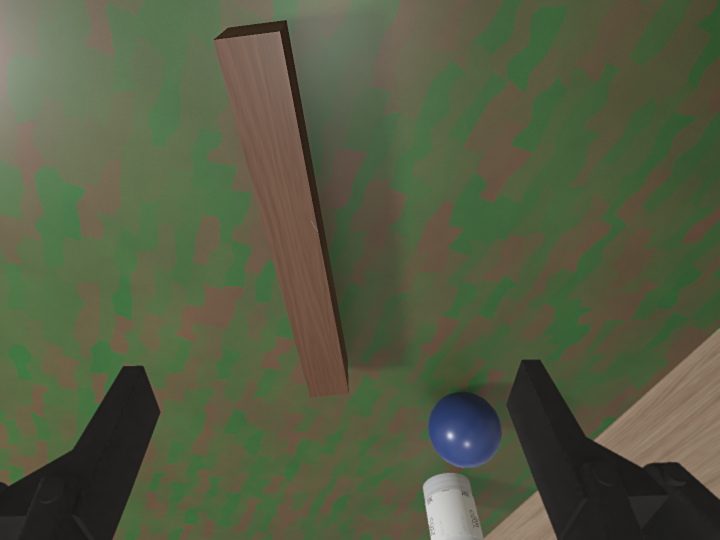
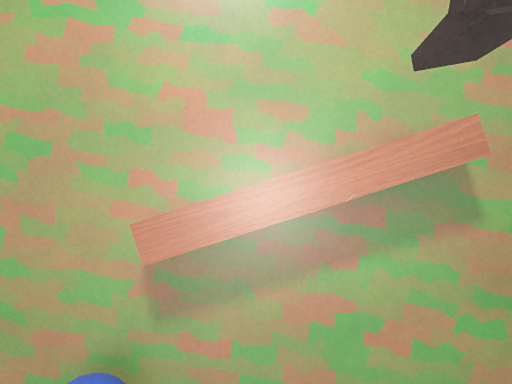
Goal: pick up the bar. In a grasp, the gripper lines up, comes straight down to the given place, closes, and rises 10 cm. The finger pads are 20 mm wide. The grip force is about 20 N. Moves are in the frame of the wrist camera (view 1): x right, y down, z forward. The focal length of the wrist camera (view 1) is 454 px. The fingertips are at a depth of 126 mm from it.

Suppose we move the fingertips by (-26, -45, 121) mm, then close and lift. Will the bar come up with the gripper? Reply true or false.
true

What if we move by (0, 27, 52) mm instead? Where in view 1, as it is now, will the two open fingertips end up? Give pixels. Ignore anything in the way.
(214, 424) and (469, 419)

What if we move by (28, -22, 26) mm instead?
(272, 303) and (568, 300)

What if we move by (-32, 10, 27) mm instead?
(91, 399) and (392, 393)

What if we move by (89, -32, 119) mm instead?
(422, 270) and (603, 269)

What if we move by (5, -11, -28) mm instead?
(117, 371) and (578, 363)

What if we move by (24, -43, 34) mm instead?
(266, 241) and (548, 241)

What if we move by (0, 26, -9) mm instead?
(135, 502) and (525, 490)
